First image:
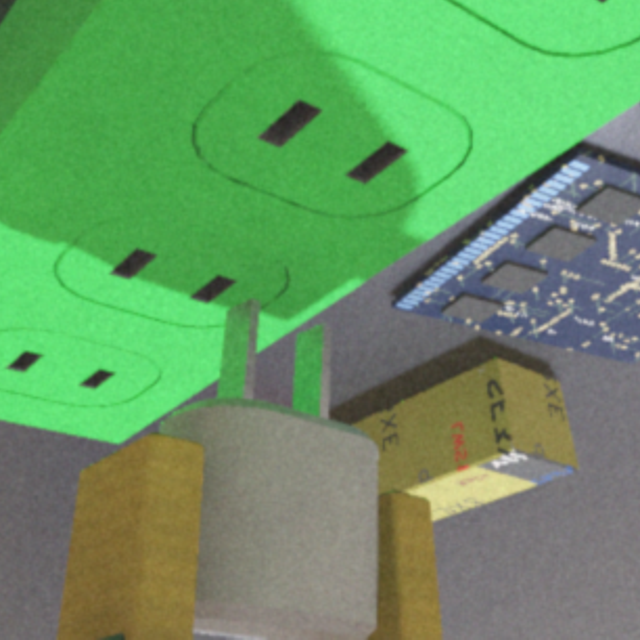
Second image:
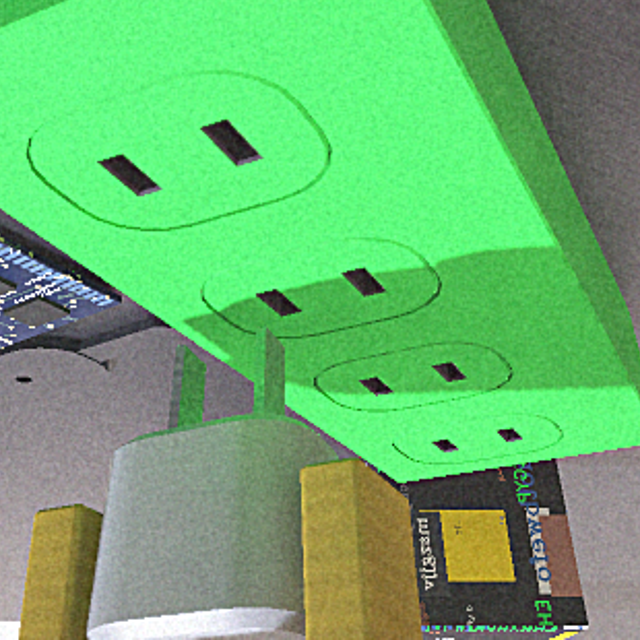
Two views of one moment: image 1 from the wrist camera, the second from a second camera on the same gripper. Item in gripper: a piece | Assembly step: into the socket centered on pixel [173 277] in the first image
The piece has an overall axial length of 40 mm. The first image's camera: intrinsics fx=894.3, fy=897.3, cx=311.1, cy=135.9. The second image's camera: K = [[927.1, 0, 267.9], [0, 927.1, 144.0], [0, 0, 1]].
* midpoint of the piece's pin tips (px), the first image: (279, 316)
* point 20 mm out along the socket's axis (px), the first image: (164, 418)
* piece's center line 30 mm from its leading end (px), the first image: (263, 543)
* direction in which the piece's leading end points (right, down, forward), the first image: [0.05, -0.83, 0.55]
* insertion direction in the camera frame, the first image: [-0.04, -0.78, 0.62]
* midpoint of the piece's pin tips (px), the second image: (230, 344)
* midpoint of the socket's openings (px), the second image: (320, 292)
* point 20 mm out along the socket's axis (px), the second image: (329, 440)
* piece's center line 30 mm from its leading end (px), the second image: (218, 565)
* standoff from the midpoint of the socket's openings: 3.0 mm
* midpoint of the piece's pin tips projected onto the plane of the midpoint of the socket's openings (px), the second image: (230, 325)
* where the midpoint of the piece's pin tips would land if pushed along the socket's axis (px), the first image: (279, 298)
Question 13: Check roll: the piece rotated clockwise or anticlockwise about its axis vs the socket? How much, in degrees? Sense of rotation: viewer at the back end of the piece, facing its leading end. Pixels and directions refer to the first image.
clockwise, 2°
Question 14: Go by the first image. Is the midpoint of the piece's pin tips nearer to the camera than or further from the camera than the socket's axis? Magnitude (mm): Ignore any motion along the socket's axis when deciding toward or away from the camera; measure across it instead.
further, 5.7 mm
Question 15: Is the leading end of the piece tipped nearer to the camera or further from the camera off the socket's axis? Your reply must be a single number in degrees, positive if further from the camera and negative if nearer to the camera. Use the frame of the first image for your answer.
-5
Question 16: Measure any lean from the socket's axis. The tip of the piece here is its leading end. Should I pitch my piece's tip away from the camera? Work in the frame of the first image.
Yes.
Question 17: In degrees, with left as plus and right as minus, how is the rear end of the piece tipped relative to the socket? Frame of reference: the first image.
+5°
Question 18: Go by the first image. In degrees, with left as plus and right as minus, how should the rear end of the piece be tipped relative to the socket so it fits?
-5°
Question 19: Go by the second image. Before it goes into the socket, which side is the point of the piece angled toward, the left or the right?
It's angled toward the right.
